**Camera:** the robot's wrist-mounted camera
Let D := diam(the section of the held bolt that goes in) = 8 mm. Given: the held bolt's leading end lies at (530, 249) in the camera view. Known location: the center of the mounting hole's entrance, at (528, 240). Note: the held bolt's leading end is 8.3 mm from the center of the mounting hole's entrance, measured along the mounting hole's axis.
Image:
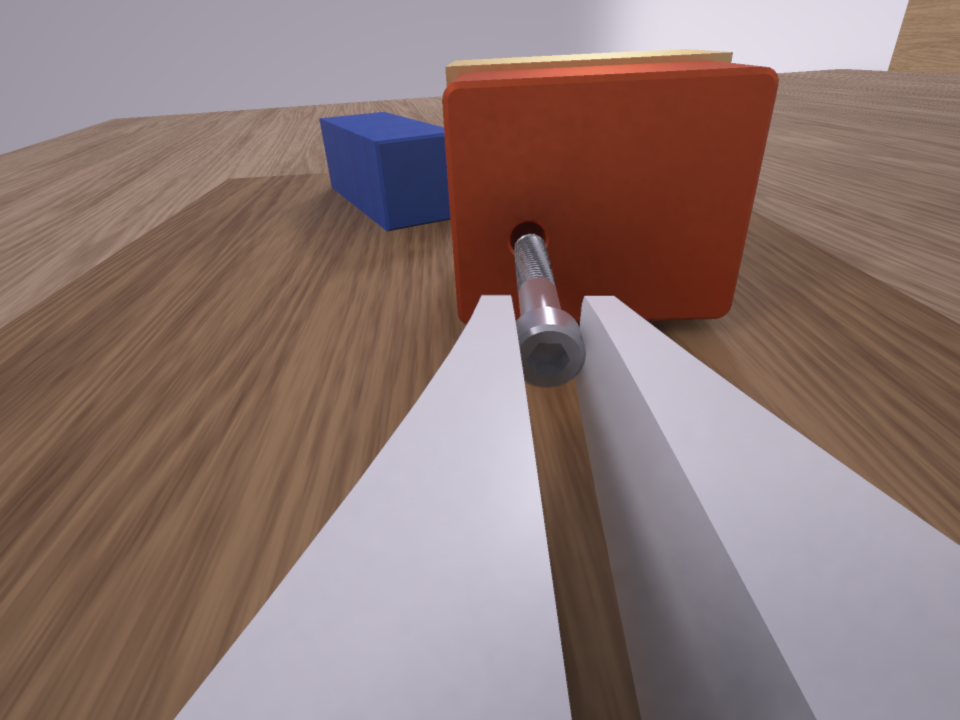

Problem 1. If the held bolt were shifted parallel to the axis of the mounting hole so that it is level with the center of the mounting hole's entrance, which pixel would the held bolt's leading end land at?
(528, 238)
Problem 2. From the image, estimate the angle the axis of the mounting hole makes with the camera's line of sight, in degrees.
19°
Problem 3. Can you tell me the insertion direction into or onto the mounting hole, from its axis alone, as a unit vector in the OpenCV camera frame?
[0.03, -0.51, 0.86]
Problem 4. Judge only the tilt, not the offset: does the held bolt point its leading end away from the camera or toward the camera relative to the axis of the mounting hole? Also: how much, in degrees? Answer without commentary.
Toward, 1°
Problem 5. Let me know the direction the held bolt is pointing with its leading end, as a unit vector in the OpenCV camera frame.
[0.02, -0.52, 0.85]
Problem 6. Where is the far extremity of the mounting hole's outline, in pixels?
(530, 257)
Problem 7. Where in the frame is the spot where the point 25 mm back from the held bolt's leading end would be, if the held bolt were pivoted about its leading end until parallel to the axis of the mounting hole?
(536, 290)
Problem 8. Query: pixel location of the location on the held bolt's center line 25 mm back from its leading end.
(537, 291)
